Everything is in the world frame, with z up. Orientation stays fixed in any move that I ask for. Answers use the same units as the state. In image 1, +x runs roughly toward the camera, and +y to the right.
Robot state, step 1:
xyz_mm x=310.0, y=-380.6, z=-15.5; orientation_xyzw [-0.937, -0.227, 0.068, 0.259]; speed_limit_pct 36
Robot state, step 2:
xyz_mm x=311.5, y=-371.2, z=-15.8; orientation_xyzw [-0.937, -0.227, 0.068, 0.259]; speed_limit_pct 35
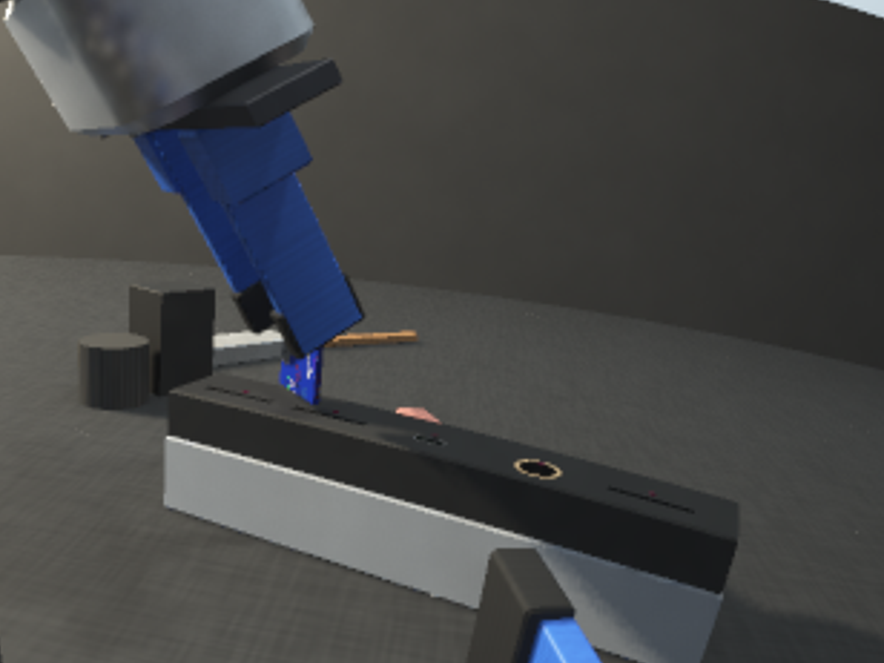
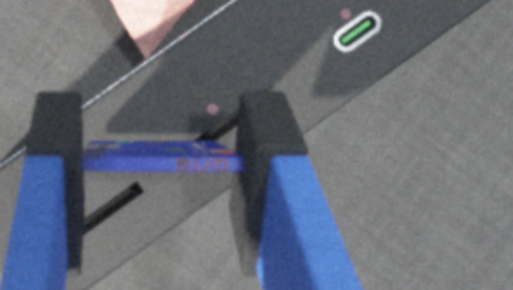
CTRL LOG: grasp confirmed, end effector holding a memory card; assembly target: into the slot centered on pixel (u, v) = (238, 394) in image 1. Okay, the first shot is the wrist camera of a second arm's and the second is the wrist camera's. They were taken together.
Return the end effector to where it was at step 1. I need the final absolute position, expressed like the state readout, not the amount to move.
x=310.0, y=-380.6, z=-15.5

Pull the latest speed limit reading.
35%
